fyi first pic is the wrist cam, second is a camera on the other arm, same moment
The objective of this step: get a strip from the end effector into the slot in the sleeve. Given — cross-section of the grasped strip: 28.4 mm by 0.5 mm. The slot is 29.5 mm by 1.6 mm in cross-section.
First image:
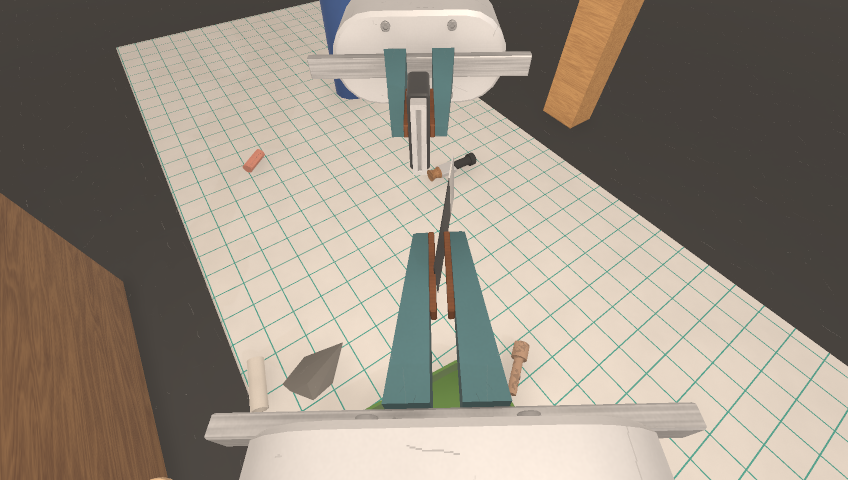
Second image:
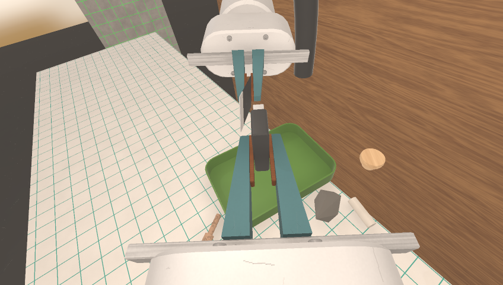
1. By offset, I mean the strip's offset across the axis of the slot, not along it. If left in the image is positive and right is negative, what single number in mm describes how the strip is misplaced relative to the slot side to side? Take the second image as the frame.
+13.1 mm
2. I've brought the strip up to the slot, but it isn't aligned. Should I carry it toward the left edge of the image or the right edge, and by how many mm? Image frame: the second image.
The right edge, 13.1 mm
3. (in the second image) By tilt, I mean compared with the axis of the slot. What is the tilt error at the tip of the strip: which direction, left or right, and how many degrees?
Left, 11.4°
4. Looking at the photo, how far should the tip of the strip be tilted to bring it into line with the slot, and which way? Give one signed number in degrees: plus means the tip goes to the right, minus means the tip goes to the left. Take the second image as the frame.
11.4°
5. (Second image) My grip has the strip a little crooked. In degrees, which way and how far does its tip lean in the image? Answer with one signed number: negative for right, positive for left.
11.4°
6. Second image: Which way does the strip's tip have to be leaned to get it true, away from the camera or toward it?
Away
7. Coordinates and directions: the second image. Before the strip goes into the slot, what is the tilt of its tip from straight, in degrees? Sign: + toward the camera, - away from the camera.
+14.7°
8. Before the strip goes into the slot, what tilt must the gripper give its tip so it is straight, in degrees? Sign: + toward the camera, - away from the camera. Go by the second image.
-14.7°
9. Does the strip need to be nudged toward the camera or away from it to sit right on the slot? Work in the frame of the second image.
Toward it
